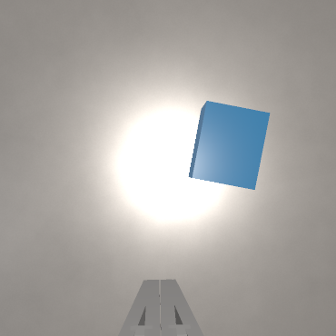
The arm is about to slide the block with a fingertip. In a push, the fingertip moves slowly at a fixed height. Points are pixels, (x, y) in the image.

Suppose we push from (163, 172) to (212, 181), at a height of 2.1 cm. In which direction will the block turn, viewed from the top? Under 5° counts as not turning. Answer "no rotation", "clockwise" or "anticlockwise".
anticlockwise
